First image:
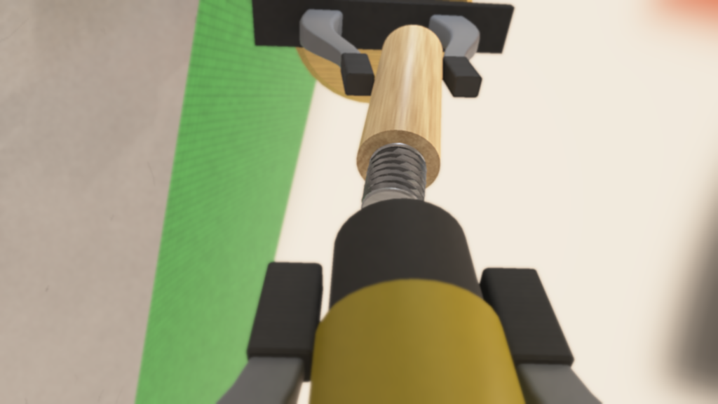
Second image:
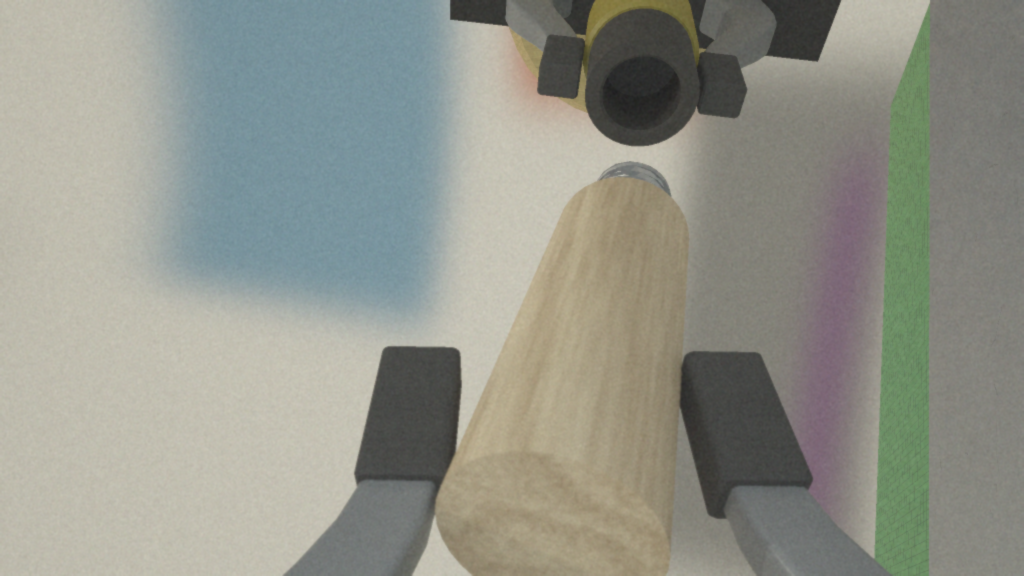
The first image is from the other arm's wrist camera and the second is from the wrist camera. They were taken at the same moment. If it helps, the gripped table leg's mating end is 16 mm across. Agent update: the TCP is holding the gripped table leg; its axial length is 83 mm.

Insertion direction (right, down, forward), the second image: [0.14, -0.65, 0.75]
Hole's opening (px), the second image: (641, 95)
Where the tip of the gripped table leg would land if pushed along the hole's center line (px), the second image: (631, 137)
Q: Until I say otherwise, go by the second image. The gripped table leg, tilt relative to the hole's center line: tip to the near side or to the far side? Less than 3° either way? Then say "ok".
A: Far side
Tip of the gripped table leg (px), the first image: (391, 213)
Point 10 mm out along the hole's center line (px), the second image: (642, 116)
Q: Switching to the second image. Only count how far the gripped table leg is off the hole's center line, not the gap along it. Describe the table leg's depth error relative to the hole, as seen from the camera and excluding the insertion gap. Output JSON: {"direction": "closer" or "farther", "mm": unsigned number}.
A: {"direction": "farther", "mm": 9.9}
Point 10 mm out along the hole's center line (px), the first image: (396, 219)
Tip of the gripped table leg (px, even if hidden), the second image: (631, 197)
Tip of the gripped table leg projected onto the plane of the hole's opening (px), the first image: (397, 290)
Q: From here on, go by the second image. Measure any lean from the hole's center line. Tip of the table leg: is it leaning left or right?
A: Right.
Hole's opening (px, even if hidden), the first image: (399, 252)
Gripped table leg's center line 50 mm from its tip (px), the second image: (596, 340)
